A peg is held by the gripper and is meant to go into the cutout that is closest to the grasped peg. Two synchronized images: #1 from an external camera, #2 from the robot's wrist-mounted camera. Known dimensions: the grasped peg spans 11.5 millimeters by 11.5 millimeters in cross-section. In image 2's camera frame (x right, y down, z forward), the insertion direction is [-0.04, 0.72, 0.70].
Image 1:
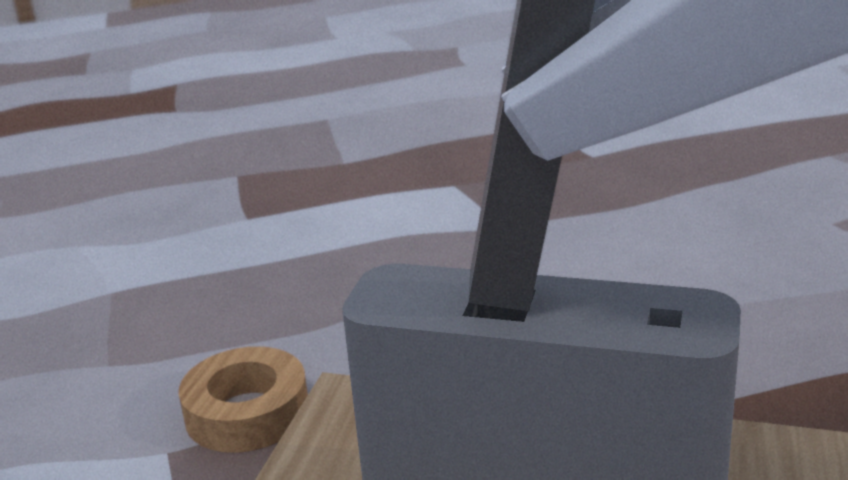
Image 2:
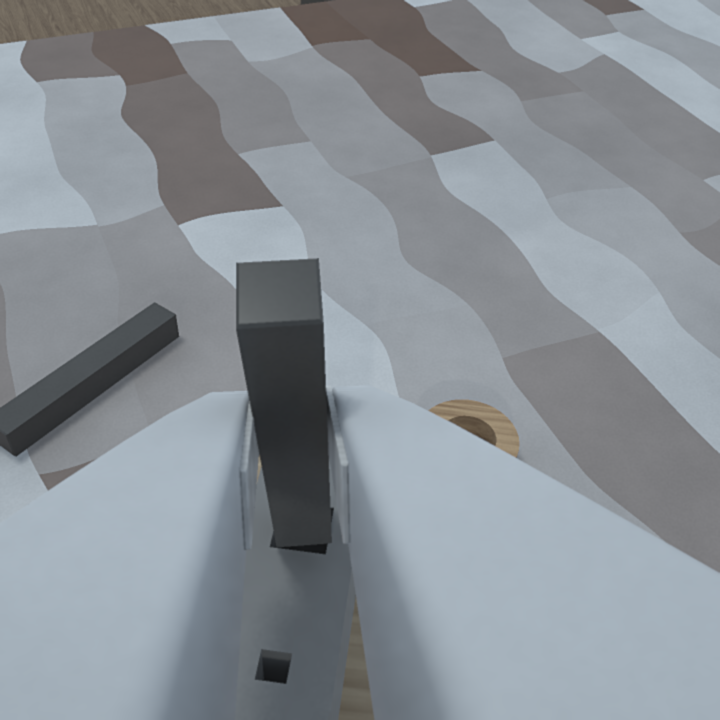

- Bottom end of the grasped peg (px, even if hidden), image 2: [303, 520]
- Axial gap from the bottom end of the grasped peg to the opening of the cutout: 2.3 mm

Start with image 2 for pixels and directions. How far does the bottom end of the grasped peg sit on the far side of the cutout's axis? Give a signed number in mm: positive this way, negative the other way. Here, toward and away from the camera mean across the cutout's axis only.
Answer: 0.1

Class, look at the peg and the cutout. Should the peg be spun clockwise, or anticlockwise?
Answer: clockwise
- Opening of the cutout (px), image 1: [499, 302]
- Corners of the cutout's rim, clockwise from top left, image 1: [476, 284], [536, 289], [524, 322], [462, 316]
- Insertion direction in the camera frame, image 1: [0.07, 0.89, 0.46]

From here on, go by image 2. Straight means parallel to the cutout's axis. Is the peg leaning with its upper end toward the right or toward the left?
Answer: Its upper end is leaning toward the left.

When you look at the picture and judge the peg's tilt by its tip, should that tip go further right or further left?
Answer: The tip should go further left.
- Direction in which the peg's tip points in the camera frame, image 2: [-0.01, 0.57, 0.82]
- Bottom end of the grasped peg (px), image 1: [498, 292]

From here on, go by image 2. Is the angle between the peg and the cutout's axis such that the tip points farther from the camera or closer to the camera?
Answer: Farther

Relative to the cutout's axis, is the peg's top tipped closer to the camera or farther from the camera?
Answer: Closer
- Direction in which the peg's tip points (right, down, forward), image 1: [-0.12, 0.85, 0.51]
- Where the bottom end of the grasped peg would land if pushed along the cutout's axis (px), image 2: [303, 526]
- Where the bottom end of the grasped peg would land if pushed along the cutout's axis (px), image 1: [499, 302]
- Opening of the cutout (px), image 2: [302, 526]
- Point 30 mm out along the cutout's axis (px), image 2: [301, 435]
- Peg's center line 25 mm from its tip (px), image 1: [520, 177]
